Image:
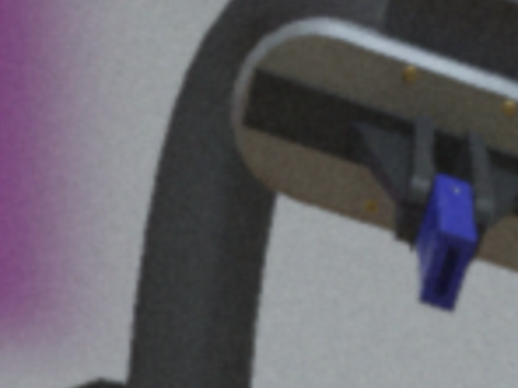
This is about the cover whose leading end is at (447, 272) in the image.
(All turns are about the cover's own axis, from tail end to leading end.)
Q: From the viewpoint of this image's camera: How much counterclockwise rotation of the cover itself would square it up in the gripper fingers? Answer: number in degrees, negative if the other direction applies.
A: 0.0
